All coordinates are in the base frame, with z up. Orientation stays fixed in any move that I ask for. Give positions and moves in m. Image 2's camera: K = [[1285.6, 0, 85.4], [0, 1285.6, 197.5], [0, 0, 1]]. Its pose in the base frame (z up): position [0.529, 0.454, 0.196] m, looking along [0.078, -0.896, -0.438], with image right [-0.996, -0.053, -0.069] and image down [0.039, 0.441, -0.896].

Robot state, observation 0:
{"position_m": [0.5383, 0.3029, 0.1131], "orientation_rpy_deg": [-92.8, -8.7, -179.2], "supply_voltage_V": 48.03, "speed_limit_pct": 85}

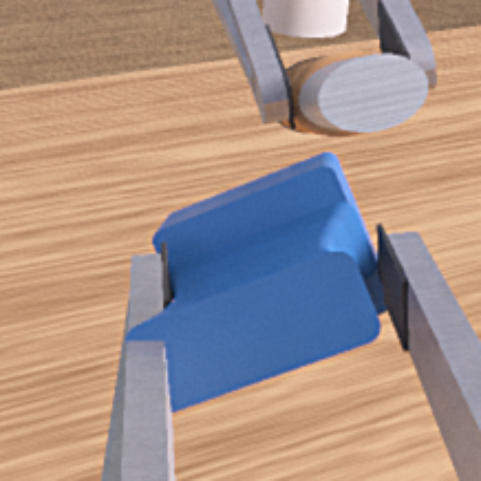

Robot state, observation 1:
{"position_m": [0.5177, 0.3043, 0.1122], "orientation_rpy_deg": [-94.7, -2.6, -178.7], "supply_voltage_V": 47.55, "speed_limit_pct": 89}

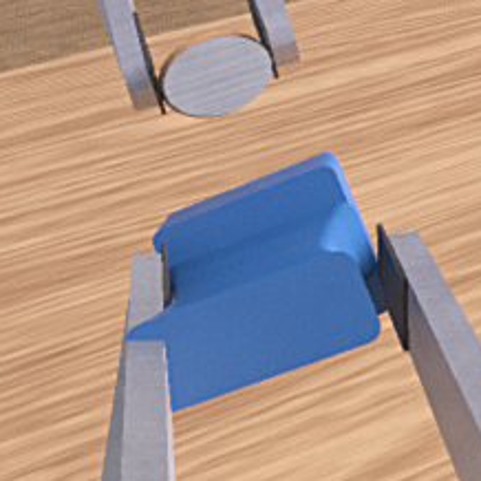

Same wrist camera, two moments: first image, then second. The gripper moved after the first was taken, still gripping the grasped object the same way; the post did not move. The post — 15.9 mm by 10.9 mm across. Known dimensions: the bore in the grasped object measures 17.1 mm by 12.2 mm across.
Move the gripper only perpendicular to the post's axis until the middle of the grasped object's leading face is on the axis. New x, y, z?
[0.5248, 0.2958, 0.1355]
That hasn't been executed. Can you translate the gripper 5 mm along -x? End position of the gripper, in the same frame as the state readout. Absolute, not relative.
[0.5127, 0.3043, 0.1122]
